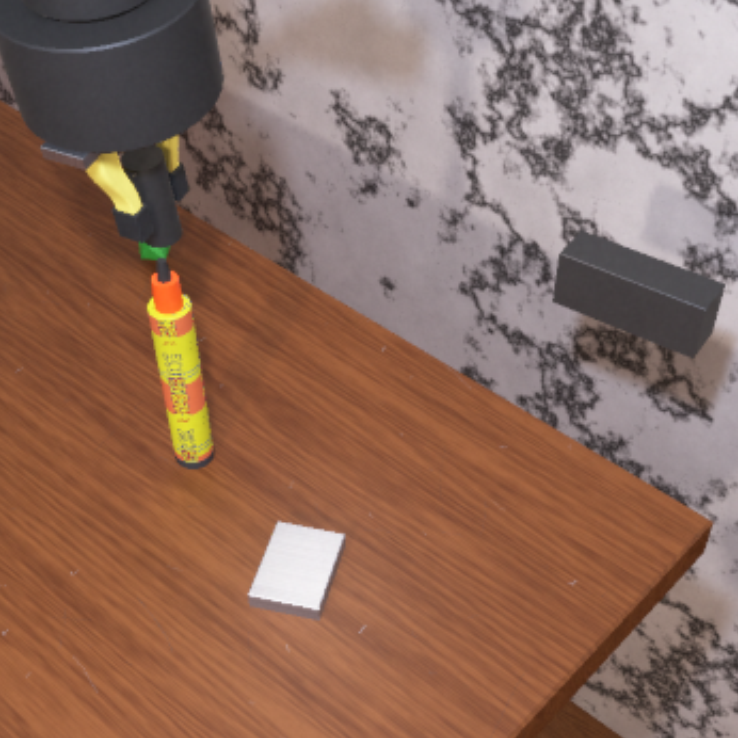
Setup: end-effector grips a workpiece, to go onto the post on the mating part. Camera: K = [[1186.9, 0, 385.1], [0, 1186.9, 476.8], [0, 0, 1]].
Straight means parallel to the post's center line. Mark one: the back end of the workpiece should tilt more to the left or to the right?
right

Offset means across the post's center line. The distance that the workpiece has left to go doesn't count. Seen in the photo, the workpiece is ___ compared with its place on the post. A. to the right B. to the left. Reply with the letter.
A

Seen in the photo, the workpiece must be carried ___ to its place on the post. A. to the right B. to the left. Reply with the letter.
B

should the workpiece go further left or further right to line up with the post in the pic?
further left

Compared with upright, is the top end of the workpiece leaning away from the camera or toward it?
toward

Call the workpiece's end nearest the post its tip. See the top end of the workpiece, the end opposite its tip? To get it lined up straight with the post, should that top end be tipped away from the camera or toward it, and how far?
Away from the camera, 4 degrees.
